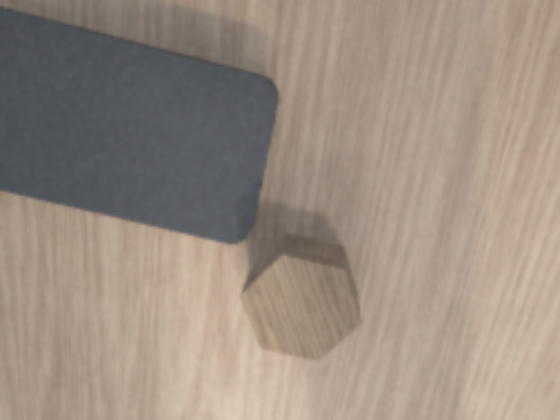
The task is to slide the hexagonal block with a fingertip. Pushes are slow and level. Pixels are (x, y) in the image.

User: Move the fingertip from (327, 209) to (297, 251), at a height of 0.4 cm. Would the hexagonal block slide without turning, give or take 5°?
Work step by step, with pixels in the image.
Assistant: In the image, it goes mostly down.
The center of mass is at (302, 296). Projected to the push's height, it's at (303, 288).
The push's line passes left of the center of mass.
Pushing down, left of the center of mass, turns it counterclockwise.
Answer: No.
